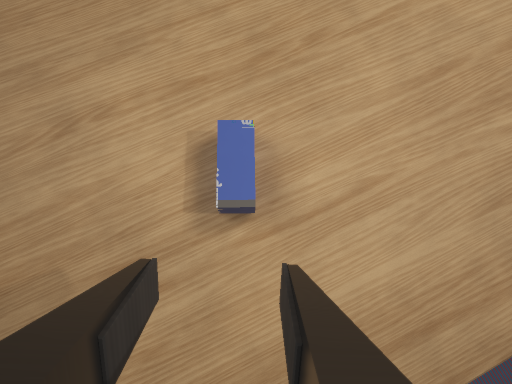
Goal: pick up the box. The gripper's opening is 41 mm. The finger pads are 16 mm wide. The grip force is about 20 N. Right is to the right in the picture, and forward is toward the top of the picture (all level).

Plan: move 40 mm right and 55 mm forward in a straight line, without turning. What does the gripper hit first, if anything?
Nothing
